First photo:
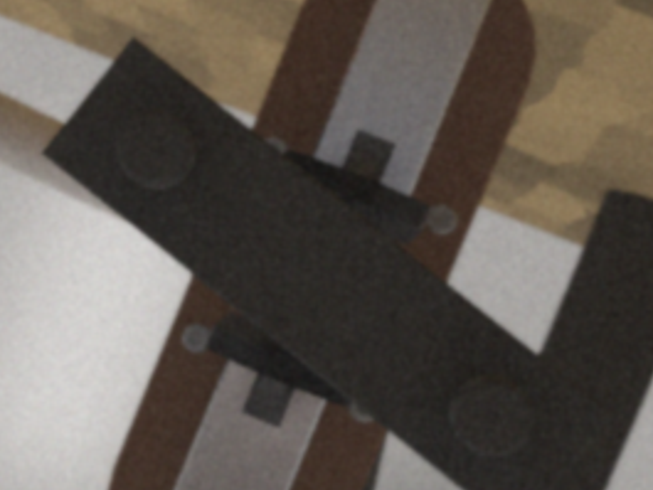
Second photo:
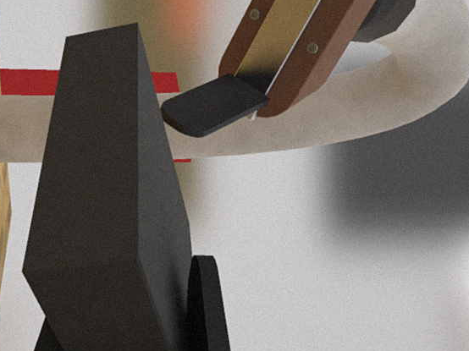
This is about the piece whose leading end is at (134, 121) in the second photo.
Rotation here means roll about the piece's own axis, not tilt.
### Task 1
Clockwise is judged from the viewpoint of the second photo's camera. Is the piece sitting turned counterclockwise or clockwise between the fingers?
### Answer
counterclockwise

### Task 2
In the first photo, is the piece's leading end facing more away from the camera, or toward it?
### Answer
toward

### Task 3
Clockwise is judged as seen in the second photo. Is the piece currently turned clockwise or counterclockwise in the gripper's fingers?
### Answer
counterclockwise

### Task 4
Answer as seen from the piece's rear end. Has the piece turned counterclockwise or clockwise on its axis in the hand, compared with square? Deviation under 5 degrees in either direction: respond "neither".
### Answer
counterclockwise

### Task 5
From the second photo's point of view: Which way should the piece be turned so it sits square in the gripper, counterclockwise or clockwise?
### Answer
clockwise
